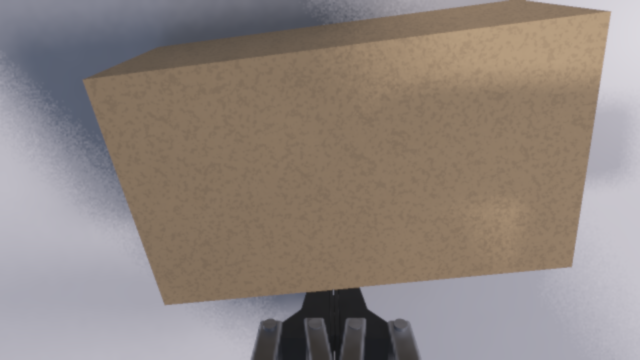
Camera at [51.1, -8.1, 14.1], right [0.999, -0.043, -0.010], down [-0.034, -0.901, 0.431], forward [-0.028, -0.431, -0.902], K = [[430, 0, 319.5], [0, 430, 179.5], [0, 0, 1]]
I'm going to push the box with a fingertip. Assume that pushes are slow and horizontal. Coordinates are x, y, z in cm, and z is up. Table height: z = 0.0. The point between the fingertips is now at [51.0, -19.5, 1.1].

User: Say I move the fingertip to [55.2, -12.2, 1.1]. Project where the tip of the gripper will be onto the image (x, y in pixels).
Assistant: [462, 110]

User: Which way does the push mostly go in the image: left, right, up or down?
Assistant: up

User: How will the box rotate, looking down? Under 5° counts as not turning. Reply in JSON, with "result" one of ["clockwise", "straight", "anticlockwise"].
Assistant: {"result": "anticlockwise"}

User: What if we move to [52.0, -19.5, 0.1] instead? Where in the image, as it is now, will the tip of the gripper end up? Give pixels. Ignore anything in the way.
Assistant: [357, 283]
